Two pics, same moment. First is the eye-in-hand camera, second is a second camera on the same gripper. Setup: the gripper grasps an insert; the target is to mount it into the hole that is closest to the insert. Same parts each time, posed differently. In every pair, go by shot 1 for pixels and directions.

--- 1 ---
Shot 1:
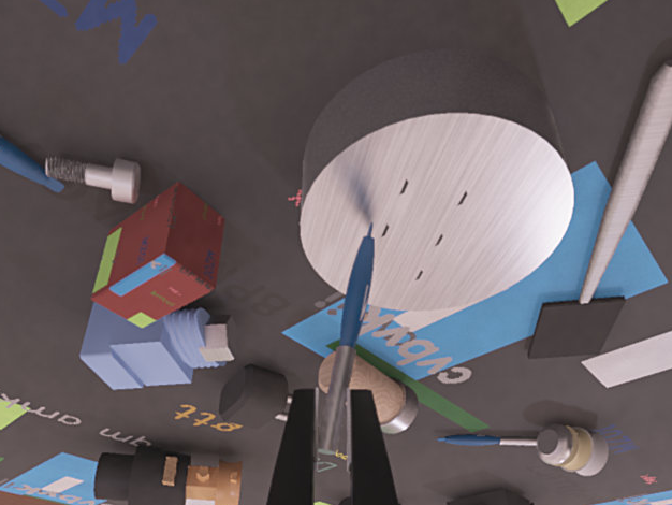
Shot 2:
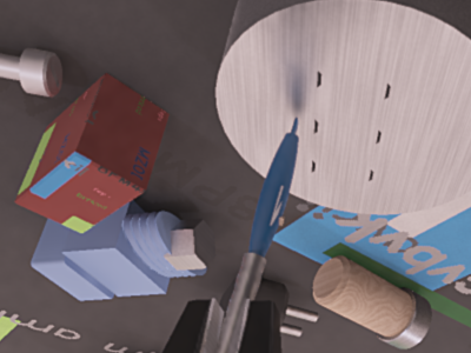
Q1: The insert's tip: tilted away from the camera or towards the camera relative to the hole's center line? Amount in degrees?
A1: towards, 10 degrees
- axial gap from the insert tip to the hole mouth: 0.6 mm

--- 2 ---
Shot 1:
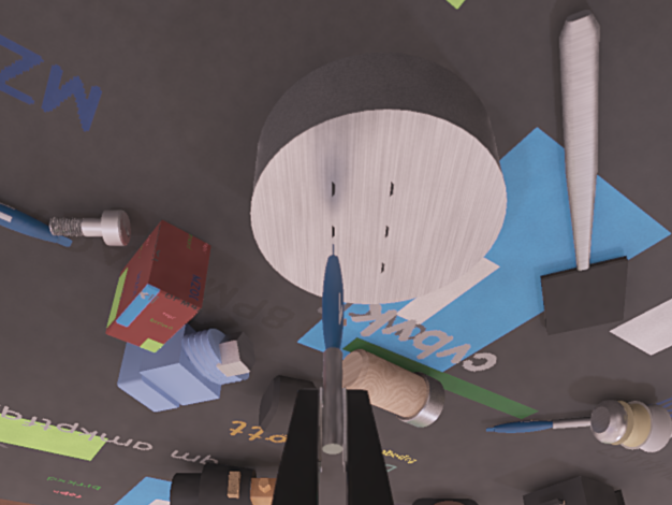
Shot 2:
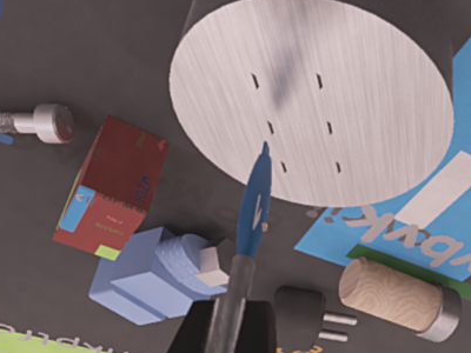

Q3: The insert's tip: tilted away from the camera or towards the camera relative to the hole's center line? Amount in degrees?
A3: 0 degrees
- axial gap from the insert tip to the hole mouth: 6.2 mm

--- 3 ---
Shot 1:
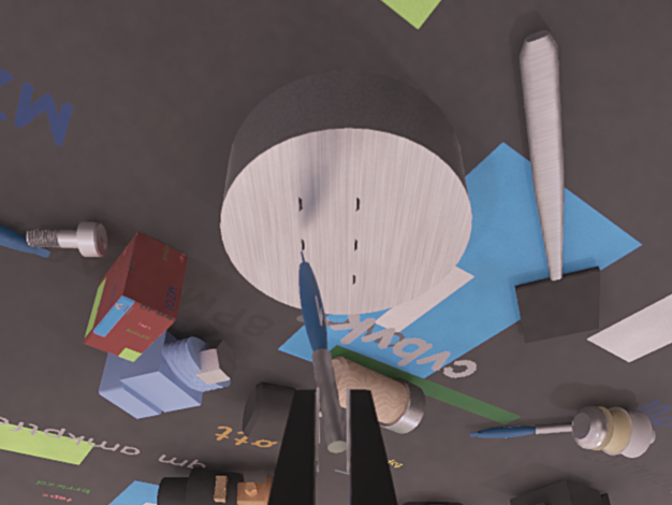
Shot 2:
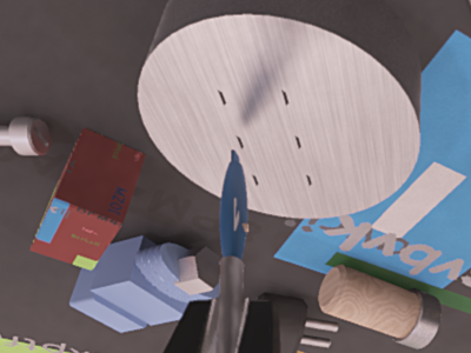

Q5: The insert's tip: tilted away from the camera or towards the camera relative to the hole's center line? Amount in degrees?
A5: away, 4 degrees
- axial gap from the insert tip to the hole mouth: 5.2 mm
